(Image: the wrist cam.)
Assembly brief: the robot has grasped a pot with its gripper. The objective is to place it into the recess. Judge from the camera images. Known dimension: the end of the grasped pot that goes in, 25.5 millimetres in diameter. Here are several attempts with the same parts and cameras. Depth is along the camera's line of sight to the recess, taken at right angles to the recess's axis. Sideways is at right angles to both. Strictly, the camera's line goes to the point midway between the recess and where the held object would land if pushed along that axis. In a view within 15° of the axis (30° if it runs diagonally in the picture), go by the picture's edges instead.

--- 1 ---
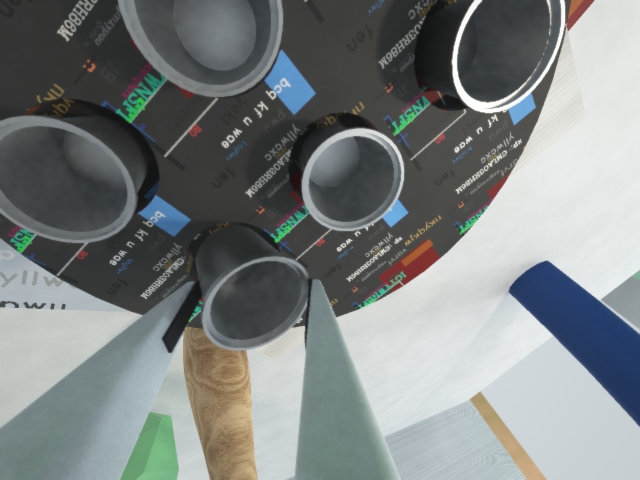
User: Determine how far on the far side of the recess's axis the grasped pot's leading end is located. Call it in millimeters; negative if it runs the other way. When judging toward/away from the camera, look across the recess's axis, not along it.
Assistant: -7.5
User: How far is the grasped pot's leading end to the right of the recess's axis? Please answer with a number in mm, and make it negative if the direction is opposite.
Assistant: -1.2
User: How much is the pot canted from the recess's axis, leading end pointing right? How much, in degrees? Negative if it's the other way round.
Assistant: -18
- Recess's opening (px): (235, 262)

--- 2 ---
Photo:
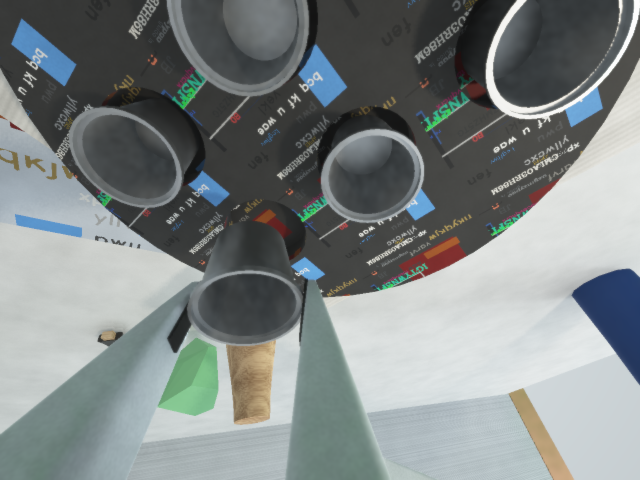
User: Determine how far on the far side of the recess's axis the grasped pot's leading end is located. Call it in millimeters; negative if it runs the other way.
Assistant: -9.7
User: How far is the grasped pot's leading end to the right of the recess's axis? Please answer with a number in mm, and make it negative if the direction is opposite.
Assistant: -4.1
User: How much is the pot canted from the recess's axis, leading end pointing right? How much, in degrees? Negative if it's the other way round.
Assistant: -9
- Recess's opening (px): (265, 234)

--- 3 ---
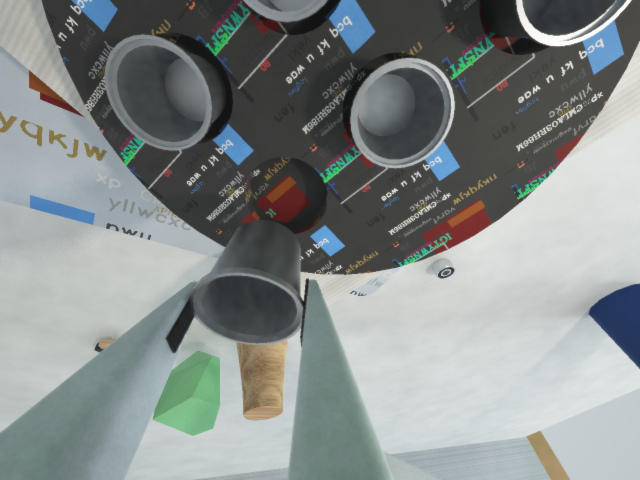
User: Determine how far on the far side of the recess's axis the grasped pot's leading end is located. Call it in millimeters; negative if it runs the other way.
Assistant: 8.3
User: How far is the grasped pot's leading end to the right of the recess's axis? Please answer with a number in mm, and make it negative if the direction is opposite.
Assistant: -1.7
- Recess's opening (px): (286, 198)

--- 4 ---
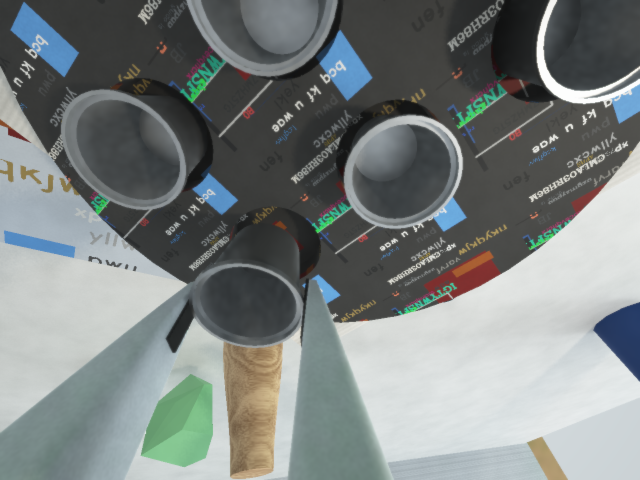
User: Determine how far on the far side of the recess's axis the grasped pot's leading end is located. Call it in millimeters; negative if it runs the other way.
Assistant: -2.5
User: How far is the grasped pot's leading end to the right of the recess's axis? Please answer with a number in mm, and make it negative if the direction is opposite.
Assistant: -3.1
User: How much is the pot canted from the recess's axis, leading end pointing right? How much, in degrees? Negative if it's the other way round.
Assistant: 0
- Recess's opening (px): (275, 248)

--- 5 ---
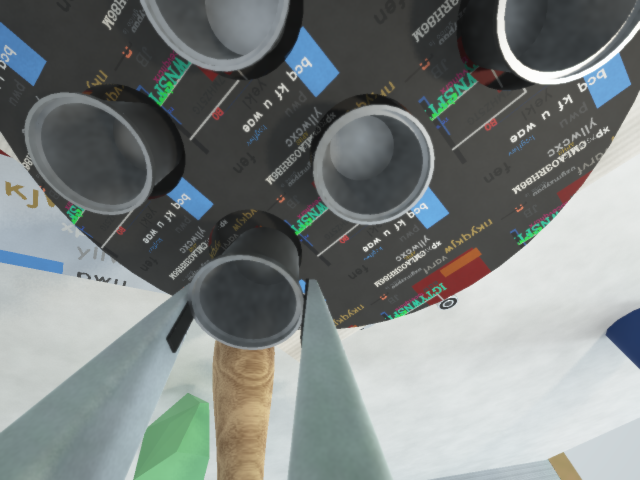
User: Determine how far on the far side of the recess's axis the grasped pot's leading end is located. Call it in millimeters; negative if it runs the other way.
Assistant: -2.5
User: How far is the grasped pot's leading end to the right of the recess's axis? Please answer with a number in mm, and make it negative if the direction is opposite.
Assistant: 4.2
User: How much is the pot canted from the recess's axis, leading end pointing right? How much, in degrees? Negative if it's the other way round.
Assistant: 1
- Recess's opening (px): (255, 252)

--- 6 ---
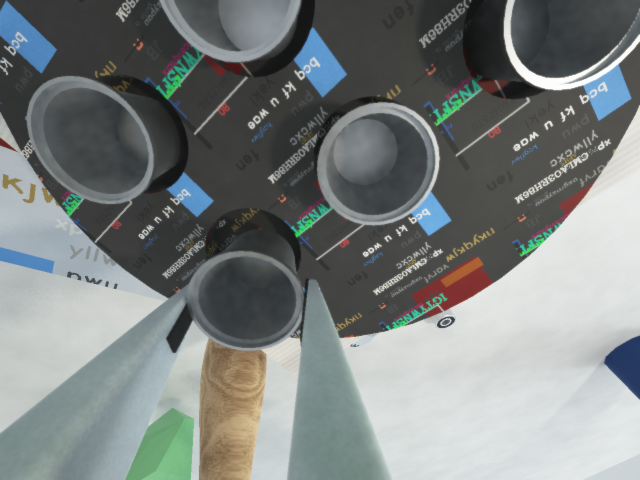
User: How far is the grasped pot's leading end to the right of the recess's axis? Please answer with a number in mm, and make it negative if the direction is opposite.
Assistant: 4.0
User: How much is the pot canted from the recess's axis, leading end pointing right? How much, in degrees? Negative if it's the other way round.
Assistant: -2
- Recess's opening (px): (253, 253)
